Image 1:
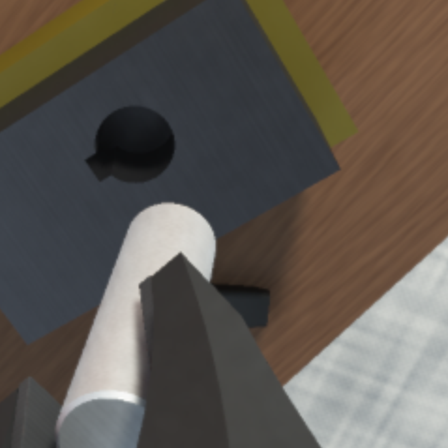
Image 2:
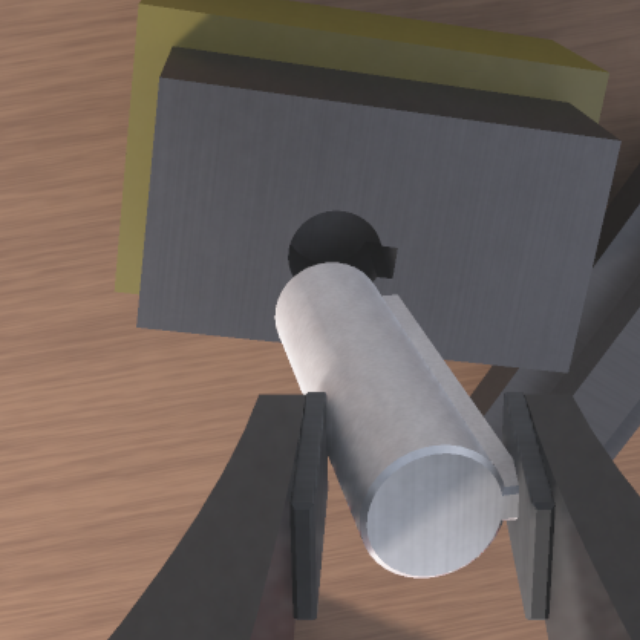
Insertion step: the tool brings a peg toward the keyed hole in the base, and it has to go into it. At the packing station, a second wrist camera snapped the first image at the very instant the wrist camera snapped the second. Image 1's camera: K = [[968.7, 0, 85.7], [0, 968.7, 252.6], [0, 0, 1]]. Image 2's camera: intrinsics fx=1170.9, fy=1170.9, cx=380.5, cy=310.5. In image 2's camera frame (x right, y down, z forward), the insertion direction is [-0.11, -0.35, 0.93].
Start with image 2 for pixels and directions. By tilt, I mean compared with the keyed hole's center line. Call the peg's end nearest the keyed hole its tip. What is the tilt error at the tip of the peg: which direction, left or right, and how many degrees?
Left, 7°
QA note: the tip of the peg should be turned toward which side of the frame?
Right
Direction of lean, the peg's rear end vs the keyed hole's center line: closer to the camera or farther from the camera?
farther
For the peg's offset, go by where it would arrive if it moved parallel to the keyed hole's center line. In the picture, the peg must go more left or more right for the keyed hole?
More right
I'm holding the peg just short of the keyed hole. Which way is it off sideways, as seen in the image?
Left.
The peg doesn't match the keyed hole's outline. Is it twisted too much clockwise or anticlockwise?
anticlockwise
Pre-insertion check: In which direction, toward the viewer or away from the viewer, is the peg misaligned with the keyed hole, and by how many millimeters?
Toward the viewer, 8.7 mm
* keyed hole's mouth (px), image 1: (134, 145)
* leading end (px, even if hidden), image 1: (171, 242)
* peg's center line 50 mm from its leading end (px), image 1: (126, 404)
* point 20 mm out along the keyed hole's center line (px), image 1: (130, 172)
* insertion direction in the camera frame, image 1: [0.09, -0.39, 0.92]
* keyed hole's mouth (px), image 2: (335, 256)
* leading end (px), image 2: (327, 311)
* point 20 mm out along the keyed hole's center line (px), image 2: (343, 291)
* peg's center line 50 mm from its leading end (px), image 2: (413, 474)
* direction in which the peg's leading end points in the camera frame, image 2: [-0.23, -0.36, 0.90]
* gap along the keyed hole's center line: 51.2 mm
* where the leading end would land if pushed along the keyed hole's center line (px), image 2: (310, 217)
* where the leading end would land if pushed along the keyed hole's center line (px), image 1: (173, 157)
